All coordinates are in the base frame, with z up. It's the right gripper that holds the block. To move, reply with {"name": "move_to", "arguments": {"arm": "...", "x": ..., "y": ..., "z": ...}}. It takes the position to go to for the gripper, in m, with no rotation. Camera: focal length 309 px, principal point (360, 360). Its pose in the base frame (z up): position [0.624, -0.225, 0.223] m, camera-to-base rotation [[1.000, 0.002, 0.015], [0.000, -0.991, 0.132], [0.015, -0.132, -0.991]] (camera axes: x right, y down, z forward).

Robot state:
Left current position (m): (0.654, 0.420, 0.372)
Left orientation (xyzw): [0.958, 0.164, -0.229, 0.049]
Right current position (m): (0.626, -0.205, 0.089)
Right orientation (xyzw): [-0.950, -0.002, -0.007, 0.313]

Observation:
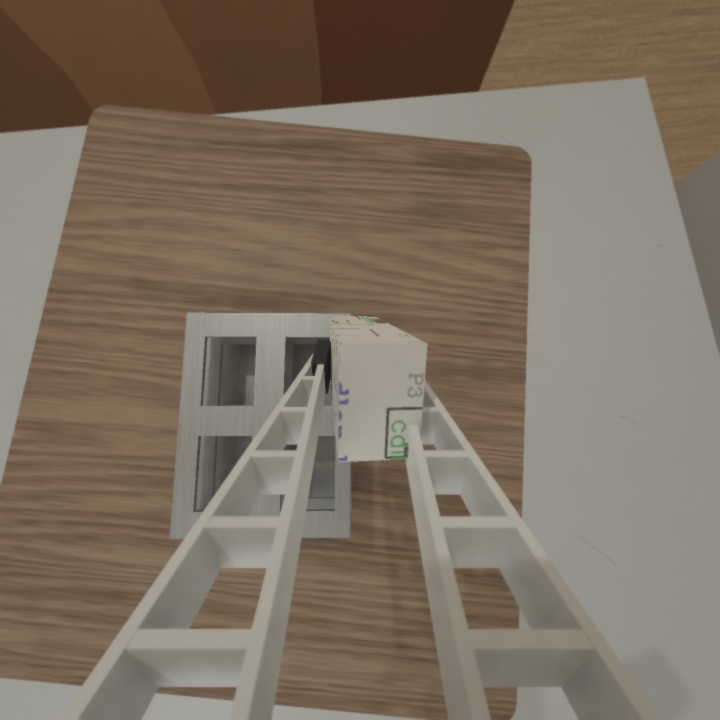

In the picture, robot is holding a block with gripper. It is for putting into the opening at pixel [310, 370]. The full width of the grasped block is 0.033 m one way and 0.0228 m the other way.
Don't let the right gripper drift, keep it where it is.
{"name": "move_to", "arguments": {"arm": "right", "x": 0.626, "y": -0.205, "z": 0.089}}
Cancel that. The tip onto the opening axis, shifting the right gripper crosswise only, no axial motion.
{"name": "move_to", "arguments": {"arm": "right", "x": 0.601, "y": -0.214, "z": 0.089}}
